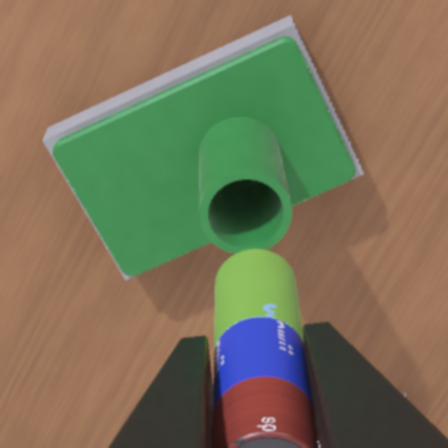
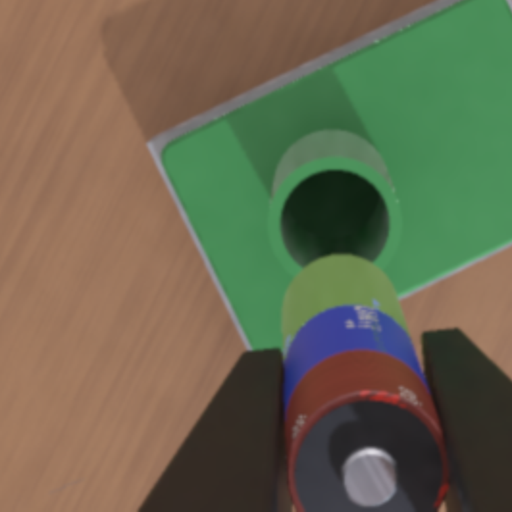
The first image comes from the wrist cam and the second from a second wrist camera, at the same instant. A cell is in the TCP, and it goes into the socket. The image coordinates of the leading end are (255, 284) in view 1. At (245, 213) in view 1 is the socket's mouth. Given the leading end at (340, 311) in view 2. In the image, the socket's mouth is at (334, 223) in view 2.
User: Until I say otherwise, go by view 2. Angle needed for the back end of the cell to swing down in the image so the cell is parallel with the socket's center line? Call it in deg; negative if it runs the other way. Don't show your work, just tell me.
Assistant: -1
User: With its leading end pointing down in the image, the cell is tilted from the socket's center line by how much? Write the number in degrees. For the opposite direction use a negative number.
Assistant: -1
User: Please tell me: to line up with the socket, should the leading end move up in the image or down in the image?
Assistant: up
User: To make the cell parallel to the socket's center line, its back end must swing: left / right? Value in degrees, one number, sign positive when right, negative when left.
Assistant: -2
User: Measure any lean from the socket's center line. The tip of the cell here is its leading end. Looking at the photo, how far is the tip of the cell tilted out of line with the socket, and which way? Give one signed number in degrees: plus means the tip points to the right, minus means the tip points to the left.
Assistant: -2°
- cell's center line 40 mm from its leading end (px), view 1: (264, 429)
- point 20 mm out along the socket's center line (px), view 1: (251, 260)
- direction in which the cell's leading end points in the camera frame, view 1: [-0.04, -0.31, 0.95]
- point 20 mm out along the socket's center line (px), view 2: (337, 252)
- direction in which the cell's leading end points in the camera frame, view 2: [-0.07, -0.05, 1.00]
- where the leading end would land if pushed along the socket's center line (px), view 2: (335, 250)
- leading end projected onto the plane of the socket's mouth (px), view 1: (245, 197)
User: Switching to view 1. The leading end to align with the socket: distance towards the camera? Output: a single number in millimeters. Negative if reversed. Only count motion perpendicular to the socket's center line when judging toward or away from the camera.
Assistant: -3.9
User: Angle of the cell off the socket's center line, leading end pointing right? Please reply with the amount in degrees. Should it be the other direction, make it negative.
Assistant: 1
